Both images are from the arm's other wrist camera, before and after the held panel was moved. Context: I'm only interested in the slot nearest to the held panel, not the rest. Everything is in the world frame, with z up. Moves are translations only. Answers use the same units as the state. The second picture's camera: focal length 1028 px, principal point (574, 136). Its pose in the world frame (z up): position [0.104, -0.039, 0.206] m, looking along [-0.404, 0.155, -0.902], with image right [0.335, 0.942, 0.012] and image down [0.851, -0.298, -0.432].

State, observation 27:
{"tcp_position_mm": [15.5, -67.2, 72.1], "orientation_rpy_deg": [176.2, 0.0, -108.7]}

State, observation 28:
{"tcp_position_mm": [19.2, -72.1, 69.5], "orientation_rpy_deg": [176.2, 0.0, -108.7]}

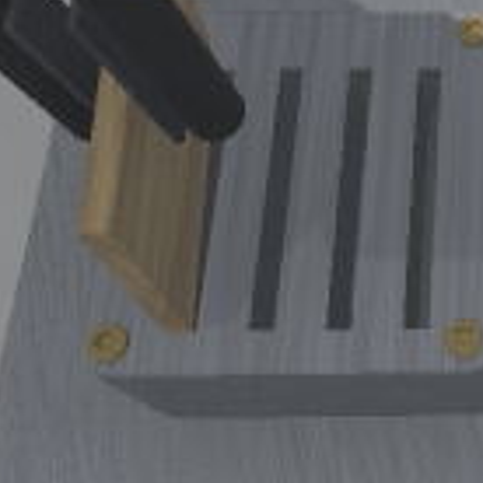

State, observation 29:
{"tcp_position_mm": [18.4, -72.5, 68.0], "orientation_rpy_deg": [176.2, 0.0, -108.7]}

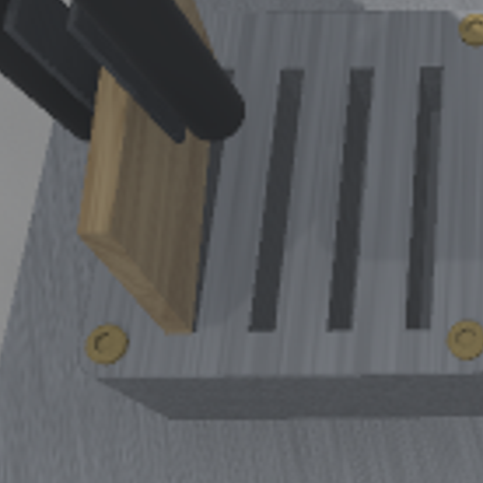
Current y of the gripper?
-72.5 mm
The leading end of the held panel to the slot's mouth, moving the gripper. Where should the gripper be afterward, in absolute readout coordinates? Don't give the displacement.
[15.2, -72.7, 59.7]
